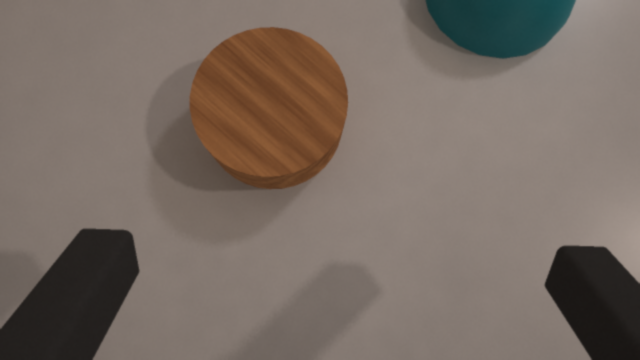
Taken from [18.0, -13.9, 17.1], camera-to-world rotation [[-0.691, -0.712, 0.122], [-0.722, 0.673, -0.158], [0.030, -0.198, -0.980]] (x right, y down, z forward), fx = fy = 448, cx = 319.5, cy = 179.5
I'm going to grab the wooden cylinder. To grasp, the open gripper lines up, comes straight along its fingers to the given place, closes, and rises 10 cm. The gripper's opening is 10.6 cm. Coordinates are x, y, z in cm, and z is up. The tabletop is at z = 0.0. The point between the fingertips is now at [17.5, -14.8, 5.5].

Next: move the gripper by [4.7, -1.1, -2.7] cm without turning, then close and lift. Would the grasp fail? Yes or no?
Yes
